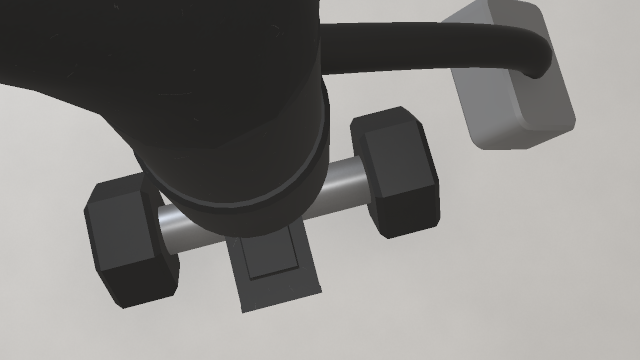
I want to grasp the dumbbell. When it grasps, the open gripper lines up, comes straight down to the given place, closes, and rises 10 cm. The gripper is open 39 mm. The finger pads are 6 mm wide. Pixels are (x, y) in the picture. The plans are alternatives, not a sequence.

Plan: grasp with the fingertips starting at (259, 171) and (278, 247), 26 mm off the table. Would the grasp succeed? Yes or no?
Yes

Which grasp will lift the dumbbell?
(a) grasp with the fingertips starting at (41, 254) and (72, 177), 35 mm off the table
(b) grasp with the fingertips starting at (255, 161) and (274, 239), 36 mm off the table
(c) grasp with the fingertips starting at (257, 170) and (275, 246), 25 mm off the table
(c)
